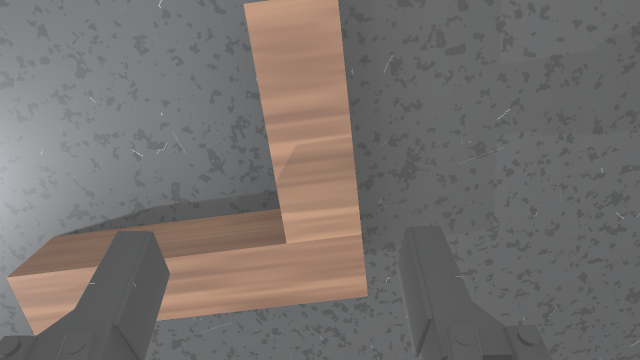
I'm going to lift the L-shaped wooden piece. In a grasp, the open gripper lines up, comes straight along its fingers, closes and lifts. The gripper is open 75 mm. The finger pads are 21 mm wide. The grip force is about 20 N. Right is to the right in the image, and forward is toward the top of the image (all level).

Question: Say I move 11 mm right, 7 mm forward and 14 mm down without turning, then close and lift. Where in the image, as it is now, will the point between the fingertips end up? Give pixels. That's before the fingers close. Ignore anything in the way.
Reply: [316, 210]

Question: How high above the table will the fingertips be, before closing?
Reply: 42 mm

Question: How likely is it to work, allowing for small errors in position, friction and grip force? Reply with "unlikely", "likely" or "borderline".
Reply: unlikely

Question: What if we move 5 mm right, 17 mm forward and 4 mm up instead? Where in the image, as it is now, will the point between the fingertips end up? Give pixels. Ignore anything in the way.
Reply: [296, 208]

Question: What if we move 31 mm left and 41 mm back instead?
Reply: [198, 352]
